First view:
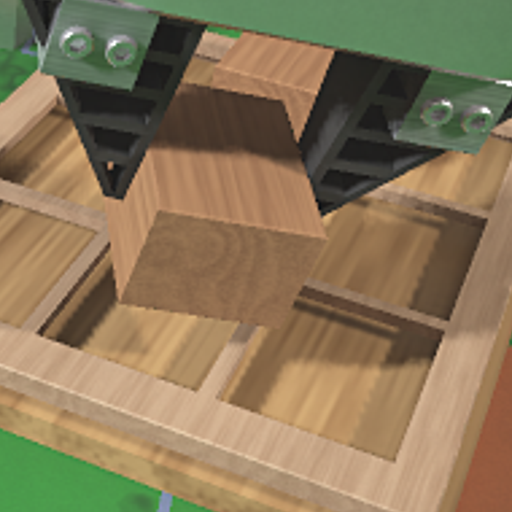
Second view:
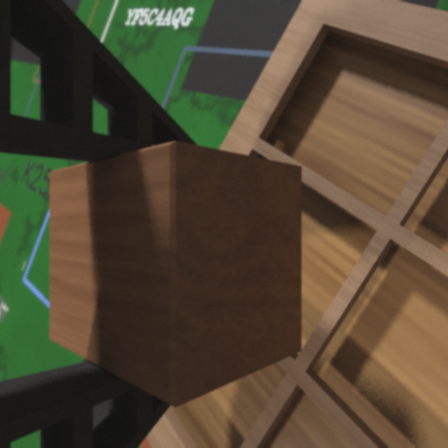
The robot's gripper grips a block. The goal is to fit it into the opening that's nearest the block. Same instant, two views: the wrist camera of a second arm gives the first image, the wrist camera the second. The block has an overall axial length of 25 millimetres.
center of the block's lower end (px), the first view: (184,243)
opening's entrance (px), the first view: (156,303)
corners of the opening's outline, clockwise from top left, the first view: (120,226), (268,274), (197,392), (35,334)
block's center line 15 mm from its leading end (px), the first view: (208,189)
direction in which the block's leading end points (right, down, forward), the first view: [-0.24, 0.73, 0.64]
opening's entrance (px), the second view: (271,243)
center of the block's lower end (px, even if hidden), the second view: (226,252)
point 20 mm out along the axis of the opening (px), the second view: (211,230)
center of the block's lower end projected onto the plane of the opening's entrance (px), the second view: (270,259)
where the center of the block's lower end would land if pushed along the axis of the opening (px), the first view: (174,302)
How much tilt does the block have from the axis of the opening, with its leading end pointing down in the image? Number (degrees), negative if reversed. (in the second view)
-11
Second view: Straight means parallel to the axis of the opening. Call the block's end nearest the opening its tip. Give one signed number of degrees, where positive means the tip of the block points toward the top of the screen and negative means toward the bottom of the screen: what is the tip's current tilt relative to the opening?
11
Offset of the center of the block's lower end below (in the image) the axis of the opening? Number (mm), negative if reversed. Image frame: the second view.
4.0
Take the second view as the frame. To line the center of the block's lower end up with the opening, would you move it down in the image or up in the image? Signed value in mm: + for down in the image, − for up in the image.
-4.0
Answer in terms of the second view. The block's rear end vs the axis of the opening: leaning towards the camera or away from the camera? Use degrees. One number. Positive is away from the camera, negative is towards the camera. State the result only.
6
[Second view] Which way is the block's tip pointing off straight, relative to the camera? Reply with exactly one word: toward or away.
toward
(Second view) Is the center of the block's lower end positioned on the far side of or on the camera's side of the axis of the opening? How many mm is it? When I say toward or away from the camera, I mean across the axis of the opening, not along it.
0.7 mm to the camera's side
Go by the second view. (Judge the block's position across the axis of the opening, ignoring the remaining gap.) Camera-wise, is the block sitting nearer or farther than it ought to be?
nearer
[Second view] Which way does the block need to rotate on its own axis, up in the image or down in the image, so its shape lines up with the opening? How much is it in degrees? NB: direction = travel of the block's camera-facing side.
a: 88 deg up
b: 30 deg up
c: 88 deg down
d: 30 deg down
d
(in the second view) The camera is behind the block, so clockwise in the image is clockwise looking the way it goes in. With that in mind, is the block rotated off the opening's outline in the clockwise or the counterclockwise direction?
It's rotated off in the counterclockwise direction.
